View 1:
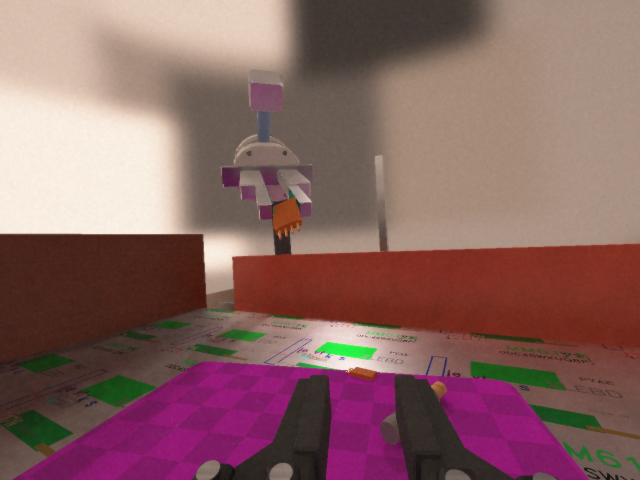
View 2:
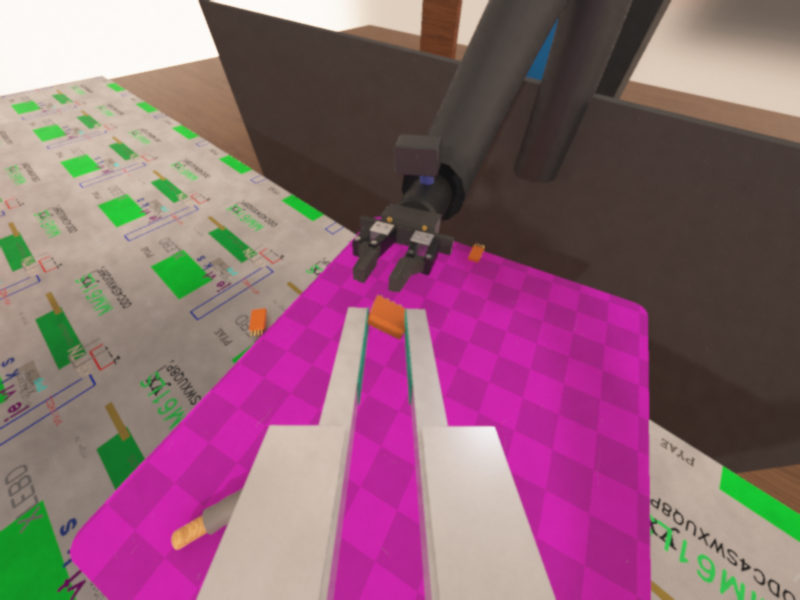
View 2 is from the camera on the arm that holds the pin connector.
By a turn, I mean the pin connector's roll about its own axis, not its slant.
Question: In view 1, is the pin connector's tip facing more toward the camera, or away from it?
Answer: toward

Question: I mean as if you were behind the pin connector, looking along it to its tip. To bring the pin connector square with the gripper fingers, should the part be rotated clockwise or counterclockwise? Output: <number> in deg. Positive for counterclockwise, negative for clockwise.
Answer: +25

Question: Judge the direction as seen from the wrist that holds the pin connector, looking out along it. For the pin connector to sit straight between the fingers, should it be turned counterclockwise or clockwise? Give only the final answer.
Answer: counterclockwise

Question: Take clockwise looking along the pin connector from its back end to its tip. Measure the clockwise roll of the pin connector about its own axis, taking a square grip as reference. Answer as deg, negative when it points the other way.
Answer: +25

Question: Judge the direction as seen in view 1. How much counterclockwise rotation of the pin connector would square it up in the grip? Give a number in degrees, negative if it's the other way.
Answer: -25
